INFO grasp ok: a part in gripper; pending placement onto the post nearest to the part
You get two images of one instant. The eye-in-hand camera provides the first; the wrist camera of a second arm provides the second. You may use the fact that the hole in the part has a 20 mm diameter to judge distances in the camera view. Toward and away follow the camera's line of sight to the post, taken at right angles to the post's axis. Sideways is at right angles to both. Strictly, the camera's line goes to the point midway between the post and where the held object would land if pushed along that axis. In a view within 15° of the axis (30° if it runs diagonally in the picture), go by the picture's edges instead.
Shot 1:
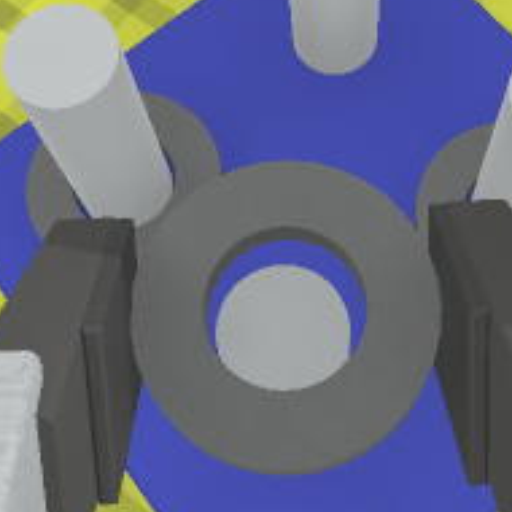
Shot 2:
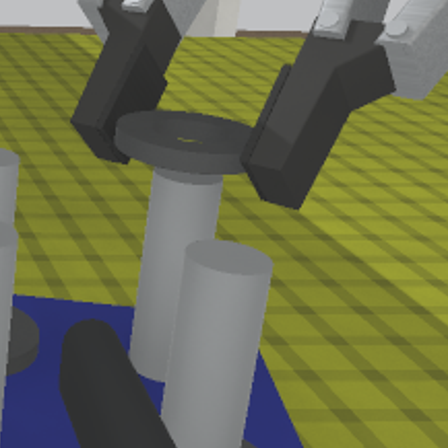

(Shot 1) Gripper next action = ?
It's lined up and straight, so guide it straight on.
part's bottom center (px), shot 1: (286, 316)
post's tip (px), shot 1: (282, 330)
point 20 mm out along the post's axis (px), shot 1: (274, 290)
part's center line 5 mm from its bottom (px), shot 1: (285, 306)
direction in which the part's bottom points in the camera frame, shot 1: [0.04, 0.45, 0.89]
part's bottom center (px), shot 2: (188, 150)
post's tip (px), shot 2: (188, 173)
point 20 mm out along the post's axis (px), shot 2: (198, 101)
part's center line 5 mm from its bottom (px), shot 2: (190, 132)
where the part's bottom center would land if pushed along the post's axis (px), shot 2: (184, 172)
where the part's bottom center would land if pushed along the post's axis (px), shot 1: (288, 328)
